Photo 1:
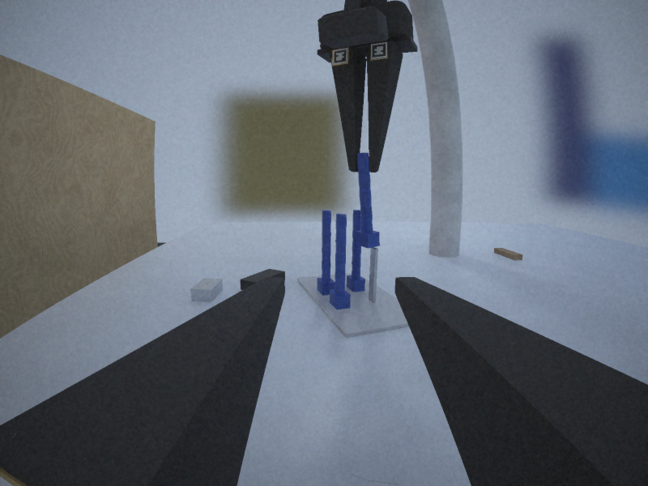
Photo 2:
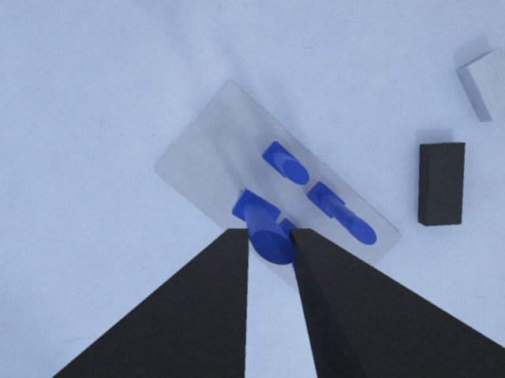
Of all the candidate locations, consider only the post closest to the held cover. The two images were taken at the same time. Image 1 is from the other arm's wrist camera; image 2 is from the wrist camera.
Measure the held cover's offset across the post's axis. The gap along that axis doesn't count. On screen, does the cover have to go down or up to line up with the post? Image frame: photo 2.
Down

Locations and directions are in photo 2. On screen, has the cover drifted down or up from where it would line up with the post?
Up

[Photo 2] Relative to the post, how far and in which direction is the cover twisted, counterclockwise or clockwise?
It's twisted 10° counterclockwise.

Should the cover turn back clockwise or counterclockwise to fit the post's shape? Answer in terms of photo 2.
clockwise

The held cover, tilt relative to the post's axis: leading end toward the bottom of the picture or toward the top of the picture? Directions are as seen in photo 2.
down

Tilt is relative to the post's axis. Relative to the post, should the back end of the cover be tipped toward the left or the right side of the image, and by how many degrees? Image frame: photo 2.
Toward the left side, 2 degrees

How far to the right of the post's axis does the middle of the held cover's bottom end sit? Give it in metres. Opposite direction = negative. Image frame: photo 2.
0.0054

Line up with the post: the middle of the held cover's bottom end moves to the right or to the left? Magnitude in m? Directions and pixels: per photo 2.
0.0054 m left

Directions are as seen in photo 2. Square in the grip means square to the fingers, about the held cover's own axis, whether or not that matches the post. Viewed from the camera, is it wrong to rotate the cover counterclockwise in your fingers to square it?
No

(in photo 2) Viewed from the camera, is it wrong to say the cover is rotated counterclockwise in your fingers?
Yes
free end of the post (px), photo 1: (374, 247)
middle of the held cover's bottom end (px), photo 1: (367, 245)
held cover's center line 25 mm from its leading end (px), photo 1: (366, 218)
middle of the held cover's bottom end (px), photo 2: (254, 208)
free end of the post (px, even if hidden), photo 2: (244, 213)
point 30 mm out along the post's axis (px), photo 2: (243, 229)
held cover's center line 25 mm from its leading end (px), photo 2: (258, 216)
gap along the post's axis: 0.0019 m
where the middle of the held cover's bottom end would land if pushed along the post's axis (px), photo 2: (254, 208)
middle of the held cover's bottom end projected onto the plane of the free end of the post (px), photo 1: (367, 247)

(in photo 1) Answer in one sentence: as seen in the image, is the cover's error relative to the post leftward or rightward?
Its error is leftward.
